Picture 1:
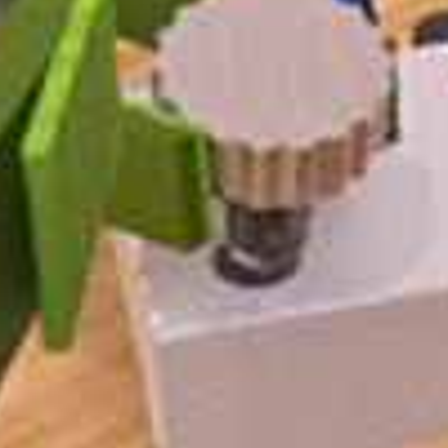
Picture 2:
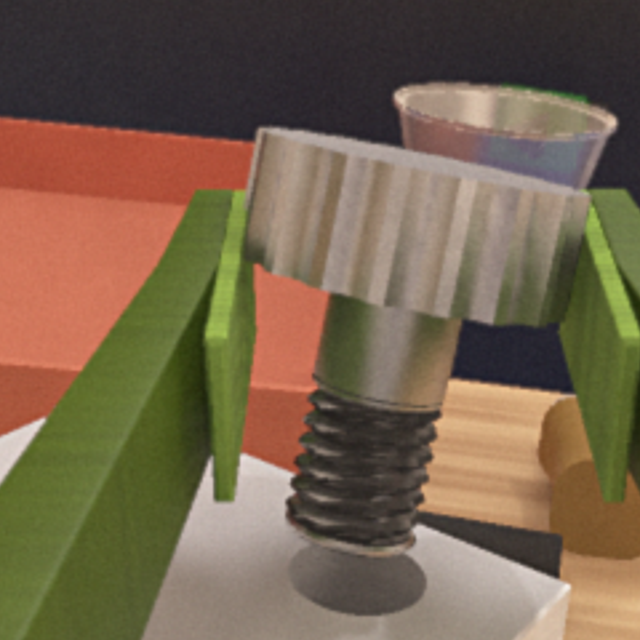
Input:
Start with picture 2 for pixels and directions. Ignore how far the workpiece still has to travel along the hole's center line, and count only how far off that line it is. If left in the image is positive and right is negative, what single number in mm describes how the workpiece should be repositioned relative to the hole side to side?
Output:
-1.6 mm
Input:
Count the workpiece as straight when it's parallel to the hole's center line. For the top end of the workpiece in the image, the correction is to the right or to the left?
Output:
left
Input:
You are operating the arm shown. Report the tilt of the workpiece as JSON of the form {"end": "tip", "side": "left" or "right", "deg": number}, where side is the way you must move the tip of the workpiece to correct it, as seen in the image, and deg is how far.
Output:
{"end": "tip", "side": "right", "deg": 5}
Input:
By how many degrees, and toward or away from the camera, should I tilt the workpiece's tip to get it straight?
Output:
11 degrees, away from the camera.
